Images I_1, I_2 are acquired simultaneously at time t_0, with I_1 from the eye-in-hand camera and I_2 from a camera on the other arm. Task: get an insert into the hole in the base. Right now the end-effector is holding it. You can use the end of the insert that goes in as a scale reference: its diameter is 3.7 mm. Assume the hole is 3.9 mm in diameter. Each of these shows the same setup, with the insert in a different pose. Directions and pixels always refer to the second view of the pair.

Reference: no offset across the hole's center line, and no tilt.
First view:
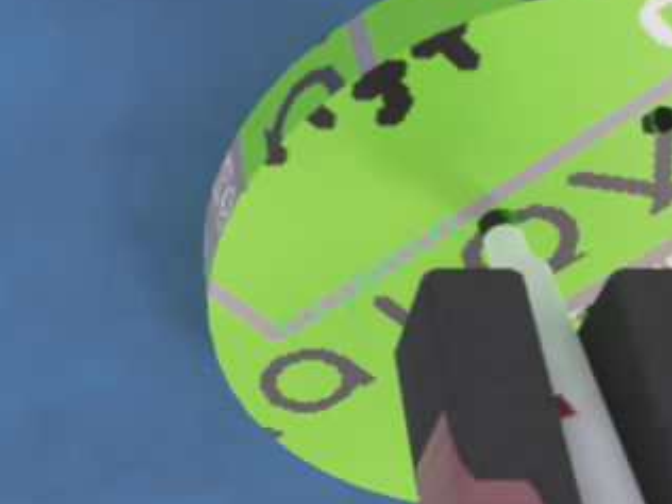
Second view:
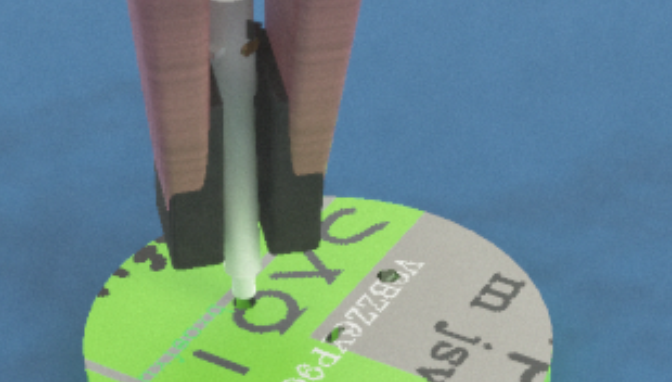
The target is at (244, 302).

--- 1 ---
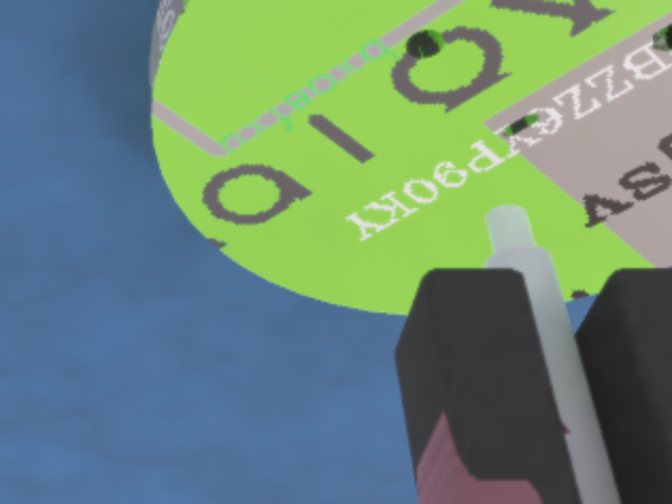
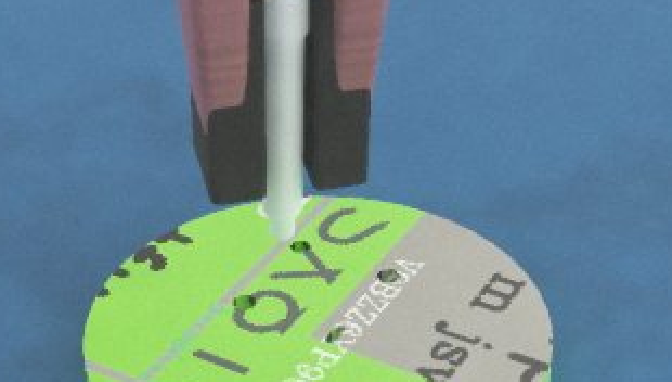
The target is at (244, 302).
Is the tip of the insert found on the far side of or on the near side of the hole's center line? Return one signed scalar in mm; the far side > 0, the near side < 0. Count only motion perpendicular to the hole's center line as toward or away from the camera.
-4.9
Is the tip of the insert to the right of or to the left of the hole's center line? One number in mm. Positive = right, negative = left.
6.3
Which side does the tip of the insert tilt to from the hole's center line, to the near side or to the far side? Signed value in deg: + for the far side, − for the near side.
6
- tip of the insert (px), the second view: (282, 232)
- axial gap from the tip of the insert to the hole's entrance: 16.6 mm

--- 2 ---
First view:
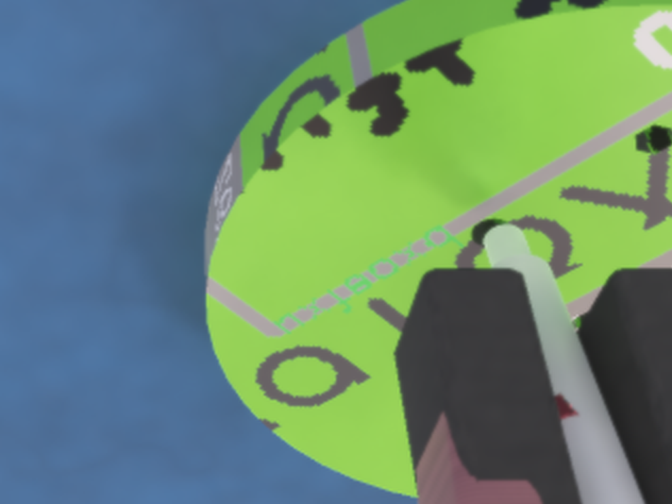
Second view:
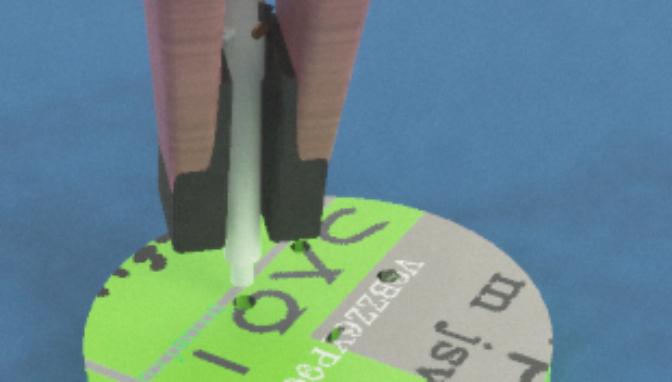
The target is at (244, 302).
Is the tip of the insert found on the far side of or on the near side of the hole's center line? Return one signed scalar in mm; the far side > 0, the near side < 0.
2.1
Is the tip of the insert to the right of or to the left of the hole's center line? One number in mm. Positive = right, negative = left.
-0.2
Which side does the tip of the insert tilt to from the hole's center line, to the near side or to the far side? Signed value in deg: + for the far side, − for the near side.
-2
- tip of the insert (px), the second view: (242, 281)
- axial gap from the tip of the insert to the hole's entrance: 2.7 mm

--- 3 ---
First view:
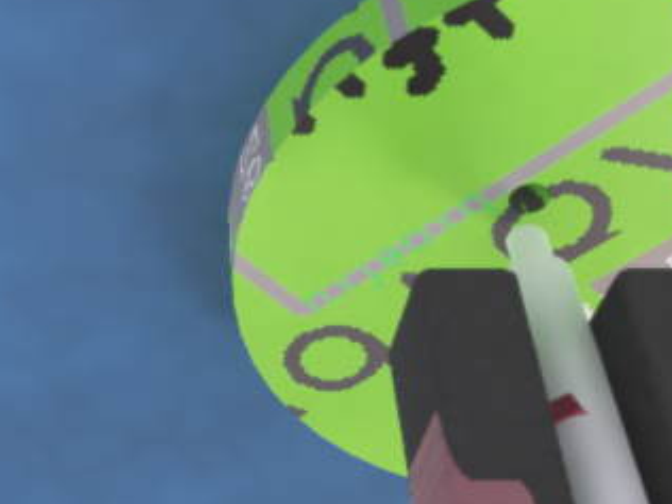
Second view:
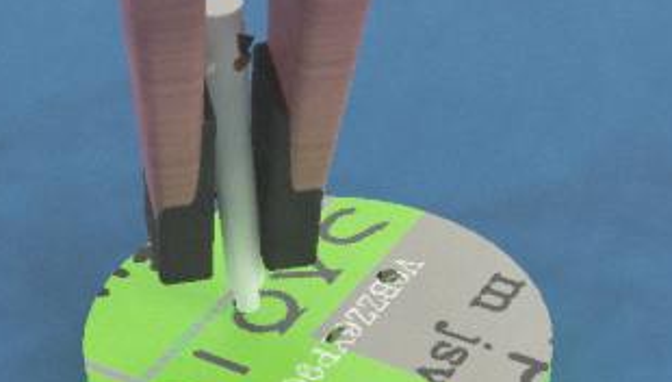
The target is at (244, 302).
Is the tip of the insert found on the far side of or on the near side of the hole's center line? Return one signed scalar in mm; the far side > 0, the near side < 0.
-3.3
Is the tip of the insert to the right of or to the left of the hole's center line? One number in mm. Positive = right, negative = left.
0.5
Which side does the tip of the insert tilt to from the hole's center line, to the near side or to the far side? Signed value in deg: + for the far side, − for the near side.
0
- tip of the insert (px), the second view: (248, 305)
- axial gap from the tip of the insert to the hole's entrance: 1.8 mm

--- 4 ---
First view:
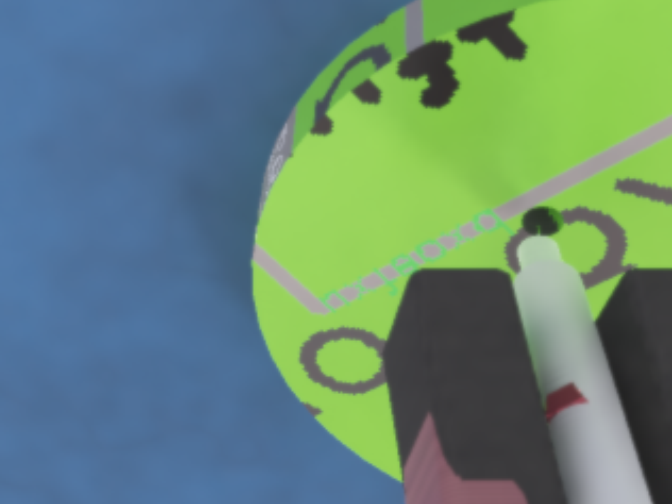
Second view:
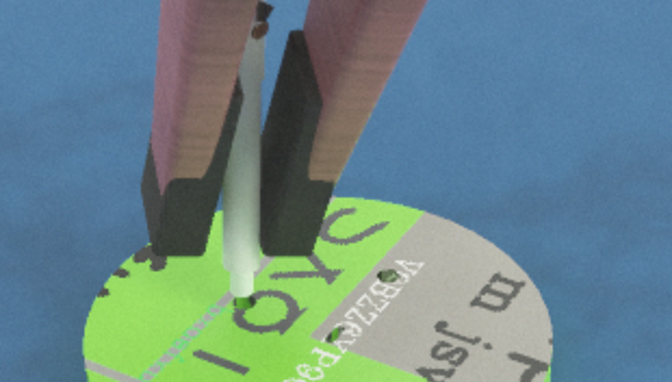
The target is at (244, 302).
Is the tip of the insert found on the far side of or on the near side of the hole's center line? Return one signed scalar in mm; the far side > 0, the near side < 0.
-1.0
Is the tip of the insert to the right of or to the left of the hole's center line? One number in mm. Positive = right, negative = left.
-0.4
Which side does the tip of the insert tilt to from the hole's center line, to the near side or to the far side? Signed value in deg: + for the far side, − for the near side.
-5
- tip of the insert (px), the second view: (241, 291)
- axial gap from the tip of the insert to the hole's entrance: 3.0 mm

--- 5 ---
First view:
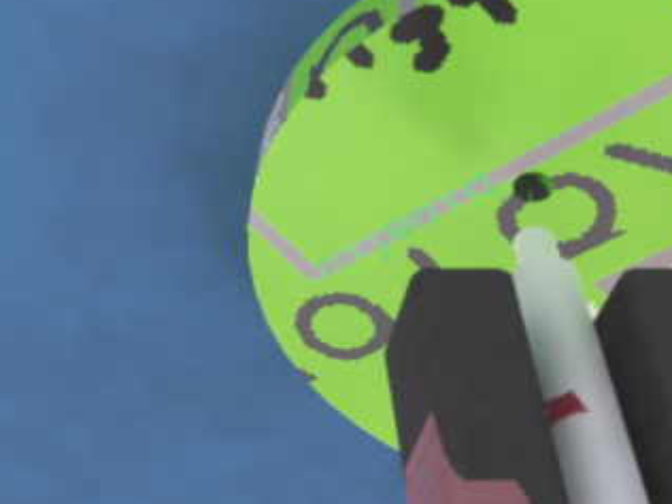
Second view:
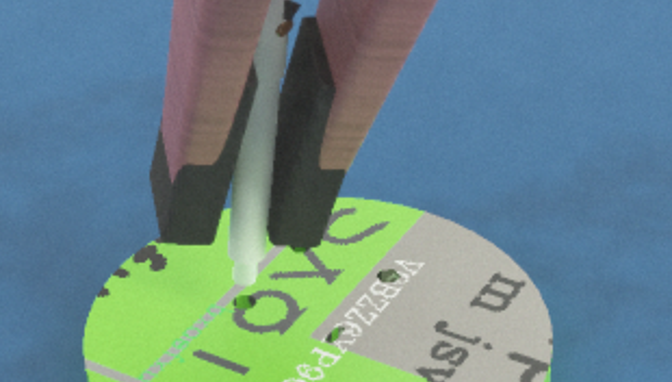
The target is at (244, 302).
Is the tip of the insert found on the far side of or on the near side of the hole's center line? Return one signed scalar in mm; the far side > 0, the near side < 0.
-1.6
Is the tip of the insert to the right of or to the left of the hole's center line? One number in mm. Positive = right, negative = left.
0.2
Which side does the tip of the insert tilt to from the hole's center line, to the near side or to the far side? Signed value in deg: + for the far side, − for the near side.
-1
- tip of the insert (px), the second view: (244, 279)
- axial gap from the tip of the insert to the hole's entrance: 5.7 mm
